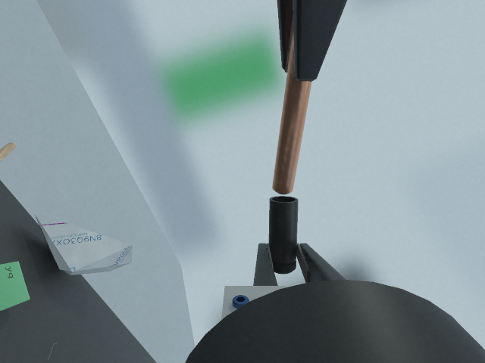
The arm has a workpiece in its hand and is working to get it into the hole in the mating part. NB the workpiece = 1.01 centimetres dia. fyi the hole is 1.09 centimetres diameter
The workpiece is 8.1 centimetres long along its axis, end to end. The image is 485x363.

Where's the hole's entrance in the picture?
[283, 199]
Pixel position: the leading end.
[282, 190]
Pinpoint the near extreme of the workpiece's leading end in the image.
[281, 194]
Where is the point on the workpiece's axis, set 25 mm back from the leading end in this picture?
[289, 142]
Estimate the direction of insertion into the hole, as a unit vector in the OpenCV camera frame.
[0.00, 0.98, 0.18]
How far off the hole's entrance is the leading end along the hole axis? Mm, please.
3 mm
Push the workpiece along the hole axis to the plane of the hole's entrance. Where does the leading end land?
[282, 196]
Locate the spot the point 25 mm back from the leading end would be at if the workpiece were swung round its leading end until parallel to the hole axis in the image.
[283, 137]
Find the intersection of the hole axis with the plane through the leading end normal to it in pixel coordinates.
[283, 192]
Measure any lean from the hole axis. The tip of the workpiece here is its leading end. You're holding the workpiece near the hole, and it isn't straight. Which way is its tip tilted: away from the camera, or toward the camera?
away
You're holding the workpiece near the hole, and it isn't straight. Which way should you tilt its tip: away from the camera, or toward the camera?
toward
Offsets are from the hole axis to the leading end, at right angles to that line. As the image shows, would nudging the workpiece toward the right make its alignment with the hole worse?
No
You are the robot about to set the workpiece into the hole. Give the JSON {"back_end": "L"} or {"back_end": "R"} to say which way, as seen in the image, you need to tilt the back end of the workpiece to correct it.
{"back_end": "L"}
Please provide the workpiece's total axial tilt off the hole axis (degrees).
21
